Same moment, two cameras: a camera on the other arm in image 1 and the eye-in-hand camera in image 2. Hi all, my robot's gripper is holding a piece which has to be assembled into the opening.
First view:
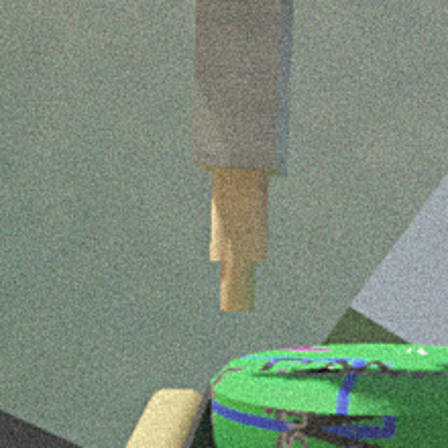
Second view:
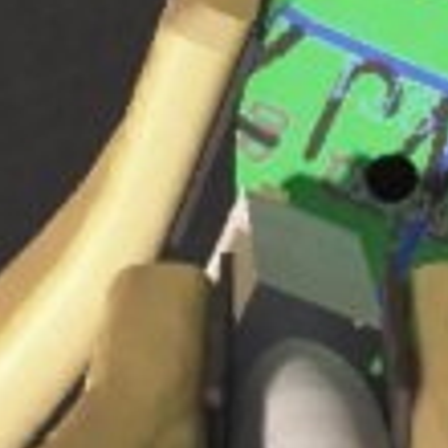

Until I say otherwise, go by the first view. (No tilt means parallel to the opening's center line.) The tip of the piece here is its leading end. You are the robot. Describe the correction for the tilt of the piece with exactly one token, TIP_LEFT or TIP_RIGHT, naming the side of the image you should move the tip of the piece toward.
TIP_RIGHT
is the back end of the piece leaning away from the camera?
yes
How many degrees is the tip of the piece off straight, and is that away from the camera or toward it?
4°, toward the camera
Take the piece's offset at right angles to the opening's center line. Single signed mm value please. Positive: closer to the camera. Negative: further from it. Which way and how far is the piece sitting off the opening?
3
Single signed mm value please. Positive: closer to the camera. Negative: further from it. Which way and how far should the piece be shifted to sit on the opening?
-3
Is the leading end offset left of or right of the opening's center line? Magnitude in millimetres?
Left, 9 mm
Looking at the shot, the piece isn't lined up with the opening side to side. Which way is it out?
Left
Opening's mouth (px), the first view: (323, 370)
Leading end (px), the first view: (237, 311)
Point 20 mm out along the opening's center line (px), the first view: (322, 187)
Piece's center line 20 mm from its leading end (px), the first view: (242, 120)
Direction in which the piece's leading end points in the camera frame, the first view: [-0.05, 0.99, 0.16]
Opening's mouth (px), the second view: (391, 178)
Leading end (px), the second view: (265, 206)
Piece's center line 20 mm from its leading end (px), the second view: (280, 288)
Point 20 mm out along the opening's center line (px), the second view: (401, 270)
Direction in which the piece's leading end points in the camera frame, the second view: [-0.06, -0.34, 0.94]
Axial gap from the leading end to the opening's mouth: 7 mm
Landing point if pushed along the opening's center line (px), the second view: (267, 177)
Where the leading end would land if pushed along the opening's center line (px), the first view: (238, 374)
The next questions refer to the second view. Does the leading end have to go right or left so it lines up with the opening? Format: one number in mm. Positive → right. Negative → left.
10
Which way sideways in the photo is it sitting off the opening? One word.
left
